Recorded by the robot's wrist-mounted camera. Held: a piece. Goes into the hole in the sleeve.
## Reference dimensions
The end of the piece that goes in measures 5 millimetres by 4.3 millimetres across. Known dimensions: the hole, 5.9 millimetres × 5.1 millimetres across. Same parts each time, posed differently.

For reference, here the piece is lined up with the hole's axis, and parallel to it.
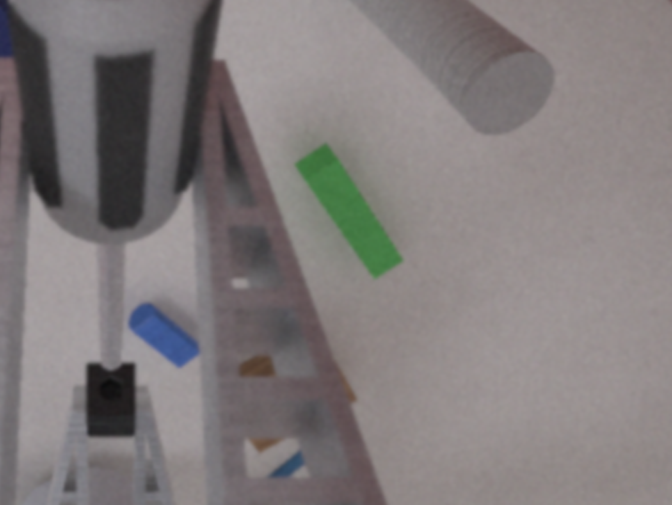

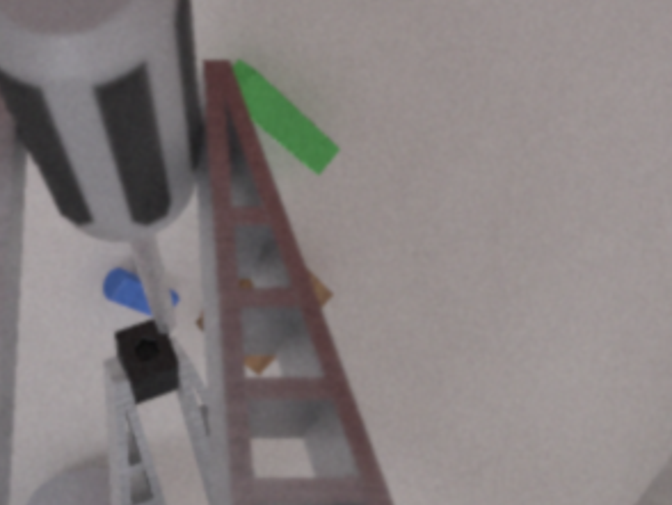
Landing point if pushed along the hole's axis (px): [166, 339]

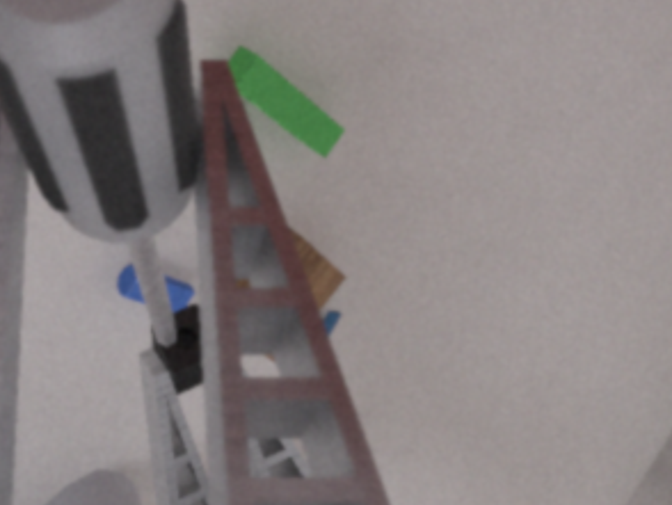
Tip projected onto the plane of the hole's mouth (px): [166, 344]

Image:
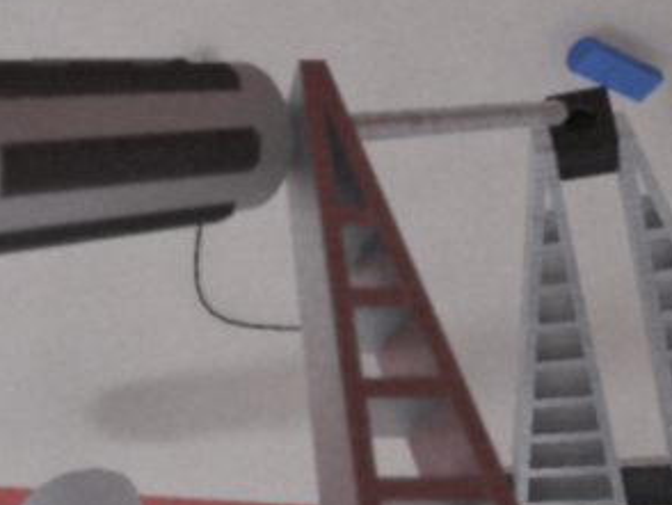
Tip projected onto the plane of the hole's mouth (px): [559, 129]
